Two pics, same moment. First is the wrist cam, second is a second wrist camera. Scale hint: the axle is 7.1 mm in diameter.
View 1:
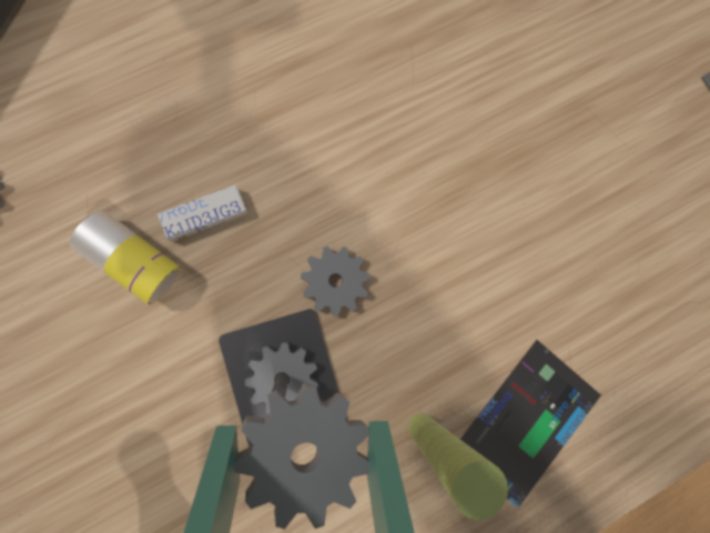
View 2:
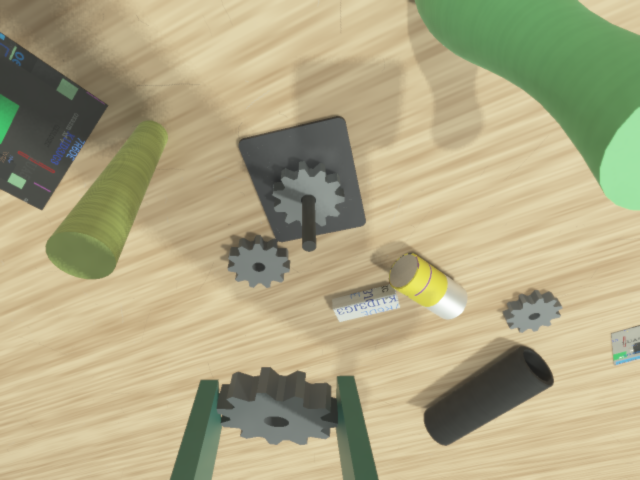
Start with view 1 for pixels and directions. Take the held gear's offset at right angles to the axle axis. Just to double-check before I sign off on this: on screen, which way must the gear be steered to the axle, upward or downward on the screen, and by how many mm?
Upward, 1.1 mm

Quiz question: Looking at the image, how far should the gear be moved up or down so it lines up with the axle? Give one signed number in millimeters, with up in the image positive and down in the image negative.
+1.1 mm

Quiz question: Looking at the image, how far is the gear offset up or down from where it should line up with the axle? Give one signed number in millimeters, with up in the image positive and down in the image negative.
-1.1 mm

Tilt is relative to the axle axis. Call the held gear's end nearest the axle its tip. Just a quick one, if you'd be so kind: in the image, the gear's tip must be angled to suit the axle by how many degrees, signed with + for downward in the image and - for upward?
-3.0°

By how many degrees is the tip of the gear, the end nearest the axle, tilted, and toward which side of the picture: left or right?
5.4° to the left

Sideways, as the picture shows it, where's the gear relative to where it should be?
Too far right

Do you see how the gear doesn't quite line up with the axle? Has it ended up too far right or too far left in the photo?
It's ended up too far right.

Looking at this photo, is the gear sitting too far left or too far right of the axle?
It's sitting too far right.
